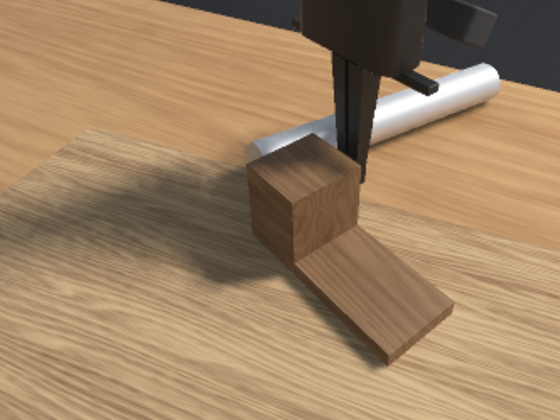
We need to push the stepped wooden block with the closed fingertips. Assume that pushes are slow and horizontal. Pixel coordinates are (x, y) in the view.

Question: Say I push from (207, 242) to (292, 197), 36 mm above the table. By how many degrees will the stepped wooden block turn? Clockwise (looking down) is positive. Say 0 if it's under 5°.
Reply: 10
